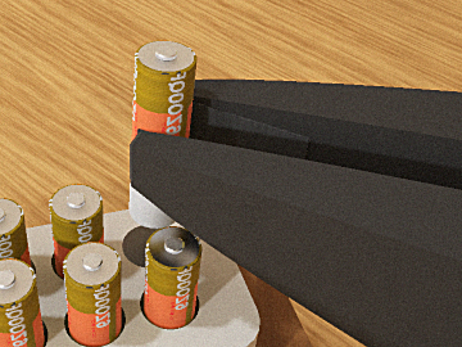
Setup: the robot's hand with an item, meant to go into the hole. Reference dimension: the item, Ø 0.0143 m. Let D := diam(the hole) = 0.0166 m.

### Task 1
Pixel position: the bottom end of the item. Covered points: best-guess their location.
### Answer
(154, 210)
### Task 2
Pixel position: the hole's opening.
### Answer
(149, 245)
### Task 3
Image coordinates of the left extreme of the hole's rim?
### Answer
(122, 244)
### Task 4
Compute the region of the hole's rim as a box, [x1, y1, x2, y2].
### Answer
[122, 224, 177, 267]
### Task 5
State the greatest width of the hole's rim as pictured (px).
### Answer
55 px
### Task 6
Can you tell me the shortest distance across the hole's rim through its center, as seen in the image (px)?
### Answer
43 px
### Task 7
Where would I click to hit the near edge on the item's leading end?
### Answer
(154, 229)
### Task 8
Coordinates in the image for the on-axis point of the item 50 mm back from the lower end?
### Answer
(166, 55)
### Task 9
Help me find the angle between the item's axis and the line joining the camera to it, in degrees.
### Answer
45 degrees
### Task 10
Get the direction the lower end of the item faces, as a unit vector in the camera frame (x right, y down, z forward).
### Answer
[-0.06, 0.77, 0.64]
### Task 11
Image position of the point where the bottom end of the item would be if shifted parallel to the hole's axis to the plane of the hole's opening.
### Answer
(152, 257)
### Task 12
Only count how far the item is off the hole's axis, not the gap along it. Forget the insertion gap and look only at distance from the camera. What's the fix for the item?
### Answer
Move it away from the camera.
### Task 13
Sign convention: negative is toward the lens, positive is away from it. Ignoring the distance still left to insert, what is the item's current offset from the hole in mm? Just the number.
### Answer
-4.3
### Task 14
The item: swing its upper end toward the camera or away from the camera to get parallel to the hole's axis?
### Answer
Toward
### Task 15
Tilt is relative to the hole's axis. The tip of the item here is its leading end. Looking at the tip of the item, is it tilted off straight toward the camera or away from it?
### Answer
Toward
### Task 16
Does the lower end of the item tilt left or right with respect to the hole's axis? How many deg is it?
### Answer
Left, 1 degree
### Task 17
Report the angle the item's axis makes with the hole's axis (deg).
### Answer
3 degrees
